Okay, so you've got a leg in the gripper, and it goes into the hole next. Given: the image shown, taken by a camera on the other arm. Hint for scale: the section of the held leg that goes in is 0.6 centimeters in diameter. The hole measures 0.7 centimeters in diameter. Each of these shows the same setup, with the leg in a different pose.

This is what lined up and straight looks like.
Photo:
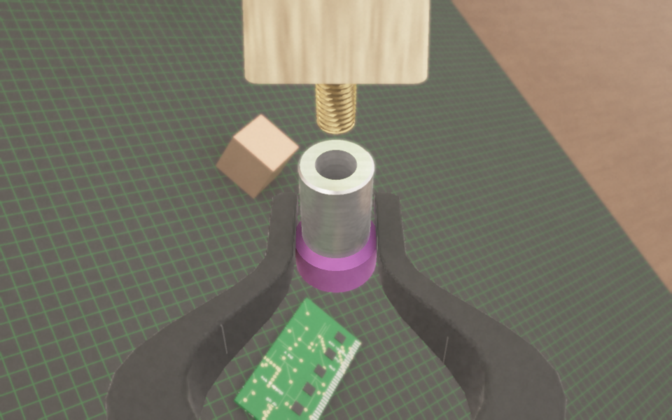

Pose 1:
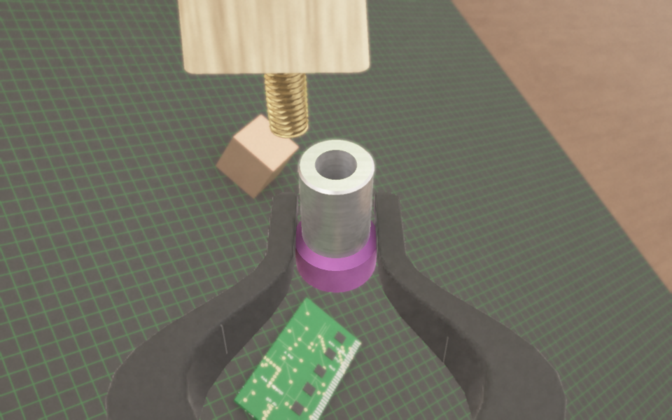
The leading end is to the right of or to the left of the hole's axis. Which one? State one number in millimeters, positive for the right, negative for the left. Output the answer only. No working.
-7.1
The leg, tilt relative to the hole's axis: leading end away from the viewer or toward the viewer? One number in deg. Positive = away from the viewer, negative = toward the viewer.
-6
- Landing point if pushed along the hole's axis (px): (292, 172)

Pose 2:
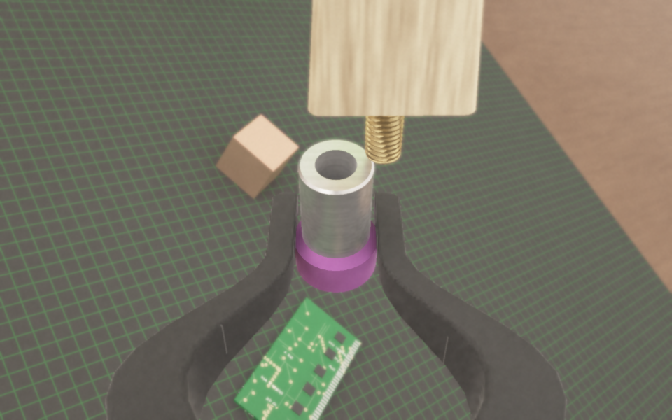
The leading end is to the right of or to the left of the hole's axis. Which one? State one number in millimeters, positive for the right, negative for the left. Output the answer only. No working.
7.6
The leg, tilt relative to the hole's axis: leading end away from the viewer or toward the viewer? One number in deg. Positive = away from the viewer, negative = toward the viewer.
-4
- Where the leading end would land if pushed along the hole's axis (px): (382, 158)

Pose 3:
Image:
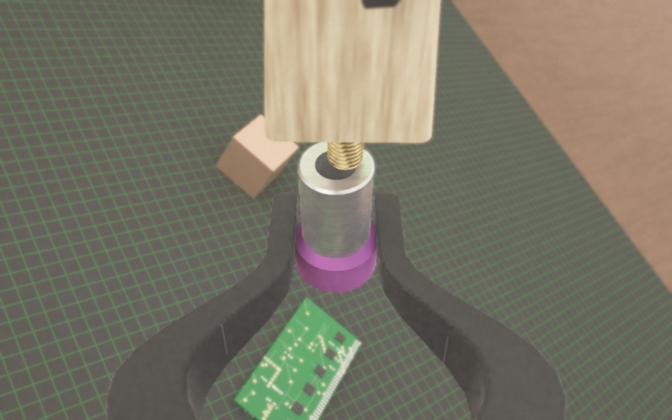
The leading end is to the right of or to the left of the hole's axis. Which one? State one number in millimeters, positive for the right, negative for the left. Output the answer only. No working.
1.5
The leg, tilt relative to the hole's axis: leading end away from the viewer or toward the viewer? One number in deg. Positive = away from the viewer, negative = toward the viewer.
5
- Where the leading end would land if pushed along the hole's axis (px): (345, 159)

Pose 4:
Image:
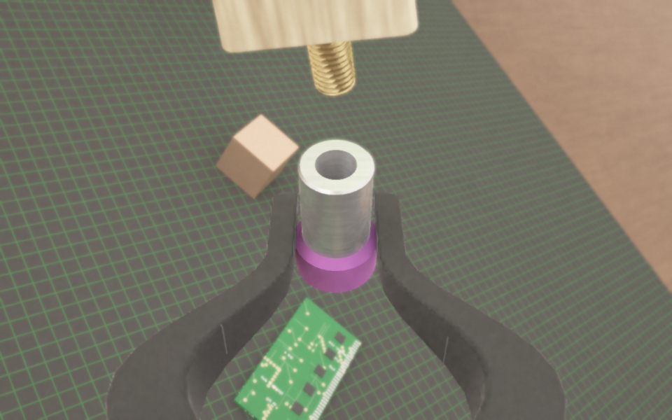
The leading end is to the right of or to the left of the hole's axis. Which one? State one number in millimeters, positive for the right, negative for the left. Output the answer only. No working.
-0.1
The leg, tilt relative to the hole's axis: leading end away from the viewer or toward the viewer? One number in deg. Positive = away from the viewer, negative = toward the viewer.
4
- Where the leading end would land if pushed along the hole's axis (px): (335, 165)

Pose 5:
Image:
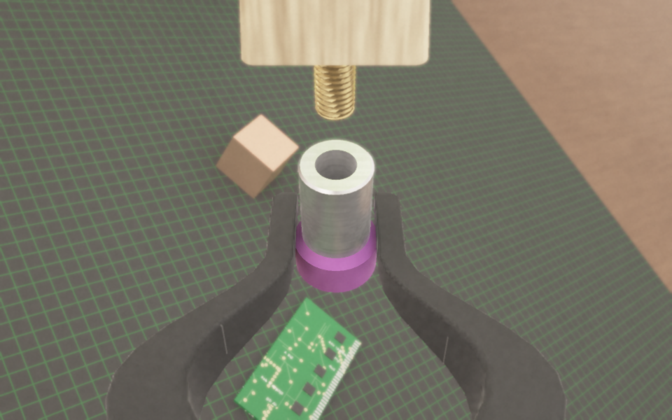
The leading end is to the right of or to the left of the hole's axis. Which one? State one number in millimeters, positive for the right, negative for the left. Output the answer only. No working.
-0.2
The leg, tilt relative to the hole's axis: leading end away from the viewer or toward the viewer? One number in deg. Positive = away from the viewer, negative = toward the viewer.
0
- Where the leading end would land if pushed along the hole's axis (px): (335, 164)

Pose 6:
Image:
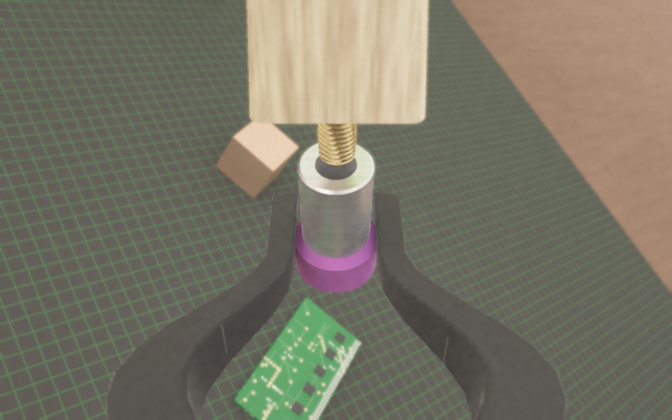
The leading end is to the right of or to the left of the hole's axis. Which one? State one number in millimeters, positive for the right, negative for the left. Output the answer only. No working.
0.2
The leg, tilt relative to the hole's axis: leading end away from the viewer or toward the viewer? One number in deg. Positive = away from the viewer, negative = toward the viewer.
0
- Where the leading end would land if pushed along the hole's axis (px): (337, 170)

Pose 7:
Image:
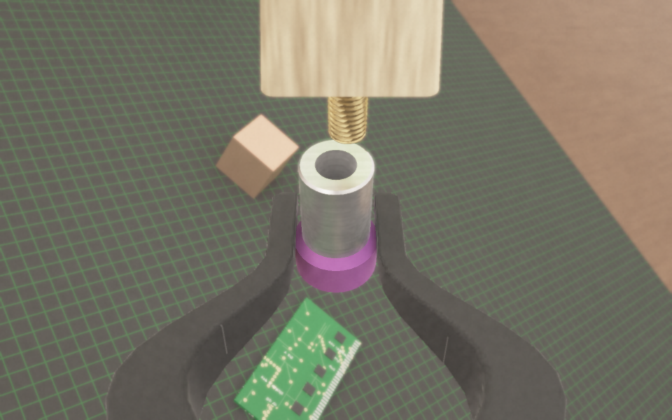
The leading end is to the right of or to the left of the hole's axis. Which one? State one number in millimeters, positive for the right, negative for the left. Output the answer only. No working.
1.8
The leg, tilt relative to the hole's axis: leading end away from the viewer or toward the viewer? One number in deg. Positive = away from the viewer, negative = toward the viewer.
0
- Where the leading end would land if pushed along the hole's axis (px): (346, 163)
